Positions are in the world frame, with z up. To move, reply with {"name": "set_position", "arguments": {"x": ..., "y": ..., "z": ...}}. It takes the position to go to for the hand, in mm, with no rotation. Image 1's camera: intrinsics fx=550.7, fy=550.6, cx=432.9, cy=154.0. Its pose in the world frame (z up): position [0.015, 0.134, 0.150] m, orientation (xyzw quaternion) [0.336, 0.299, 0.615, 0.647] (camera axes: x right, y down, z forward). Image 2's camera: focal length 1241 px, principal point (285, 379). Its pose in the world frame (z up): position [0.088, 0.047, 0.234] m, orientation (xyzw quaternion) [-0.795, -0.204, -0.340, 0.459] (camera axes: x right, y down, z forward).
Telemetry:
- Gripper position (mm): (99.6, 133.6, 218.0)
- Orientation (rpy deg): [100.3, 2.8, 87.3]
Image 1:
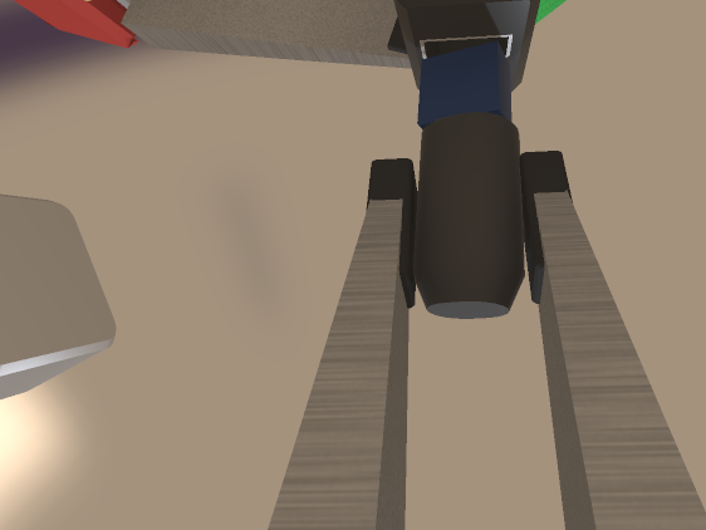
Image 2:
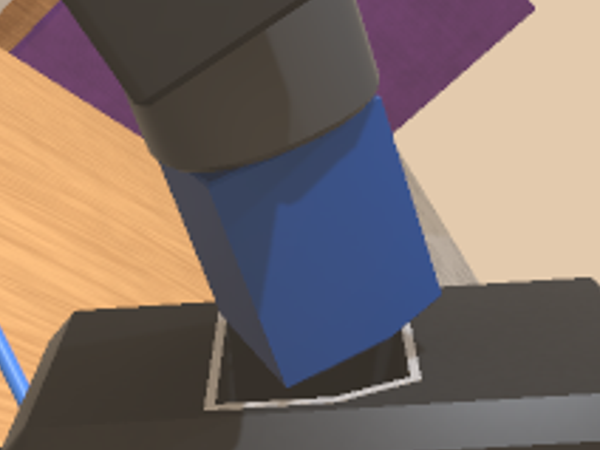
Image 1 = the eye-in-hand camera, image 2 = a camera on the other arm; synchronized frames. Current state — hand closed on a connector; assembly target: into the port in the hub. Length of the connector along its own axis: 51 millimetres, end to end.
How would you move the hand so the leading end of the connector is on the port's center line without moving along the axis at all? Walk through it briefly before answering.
Now at (99.6, 133.6, 218.0)
Move by (-1.1, -0.8, -1.3)
x: 99.6 - 1.1 = 98.5
y: 133.6 - 0.8 = 132.8
z: 218.0 - 1.3 = 216.7
=> {"name": "set_position", "arguments": {"x": 98.5, "y": 132.8, "z": 216.7}}

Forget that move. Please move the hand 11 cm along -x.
{"name": "set_position", "arguments": {"x": -10.4, "y": 133.6, "z": 218.0}}
